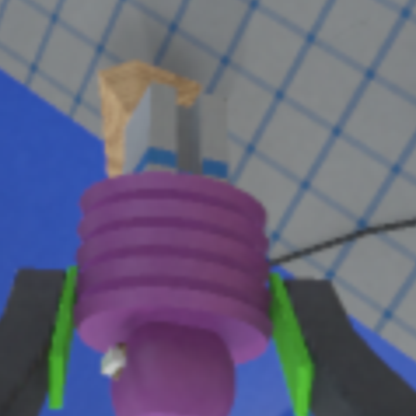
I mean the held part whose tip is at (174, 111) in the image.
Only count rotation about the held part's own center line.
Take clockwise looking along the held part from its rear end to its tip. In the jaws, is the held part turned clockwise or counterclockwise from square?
clockwise
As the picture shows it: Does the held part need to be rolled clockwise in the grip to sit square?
no
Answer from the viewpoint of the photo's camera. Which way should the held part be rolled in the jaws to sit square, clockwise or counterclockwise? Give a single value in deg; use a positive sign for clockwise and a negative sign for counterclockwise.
-18
